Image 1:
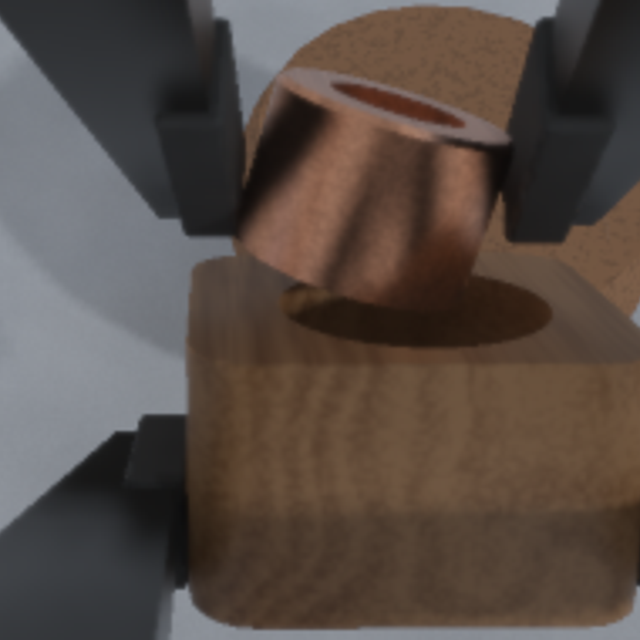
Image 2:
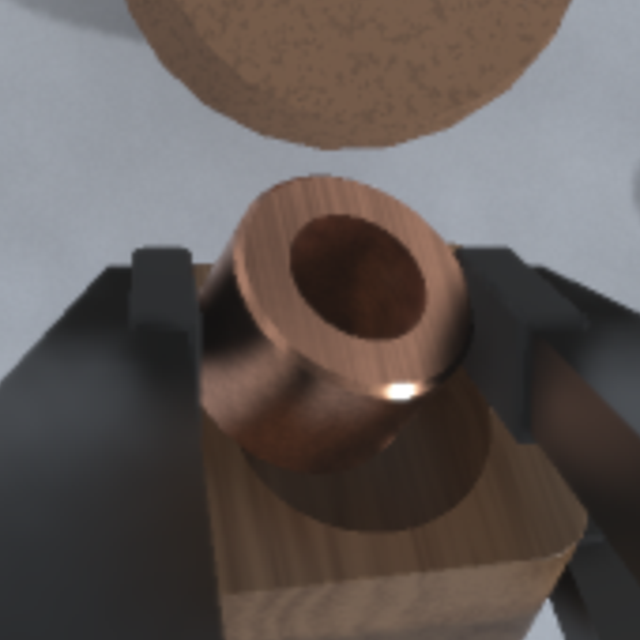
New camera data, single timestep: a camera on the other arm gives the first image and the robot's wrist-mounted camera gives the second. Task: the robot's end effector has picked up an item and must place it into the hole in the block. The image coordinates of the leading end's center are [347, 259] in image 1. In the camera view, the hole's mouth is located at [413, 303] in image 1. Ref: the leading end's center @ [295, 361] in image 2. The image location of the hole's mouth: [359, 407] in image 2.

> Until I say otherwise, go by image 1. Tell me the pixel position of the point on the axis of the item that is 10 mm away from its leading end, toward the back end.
[380, 158]
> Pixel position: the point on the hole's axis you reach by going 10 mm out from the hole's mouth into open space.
[417, 195]
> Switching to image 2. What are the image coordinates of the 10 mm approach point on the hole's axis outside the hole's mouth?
[372, 350]
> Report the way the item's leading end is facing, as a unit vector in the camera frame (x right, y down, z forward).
[-0.26, 0.65, 0.71]
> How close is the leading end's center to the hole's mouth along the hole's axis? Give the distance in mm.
3 mm
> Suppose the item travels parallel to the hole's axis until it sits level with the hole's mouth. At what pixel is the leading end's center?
[292, 379]
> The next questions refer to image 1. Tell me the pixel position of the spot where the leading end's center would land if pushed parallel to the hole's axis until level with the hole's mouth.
[346, 292]
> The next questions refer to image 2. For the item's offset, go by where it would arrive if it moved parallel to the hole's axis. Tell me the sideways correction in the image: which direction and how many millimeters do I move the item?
Right, 7 mm
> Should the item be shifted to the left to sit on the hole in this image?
No
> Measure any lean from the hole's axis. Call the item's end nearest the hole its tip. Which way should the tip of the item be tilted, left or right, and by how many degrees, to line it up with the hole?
Right, 16 degrees
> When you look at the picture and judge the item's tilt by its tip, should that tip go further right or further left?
The tip should go further right.
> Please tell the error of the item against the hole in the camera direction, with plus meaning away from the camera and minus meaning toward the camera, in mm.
+1 mm
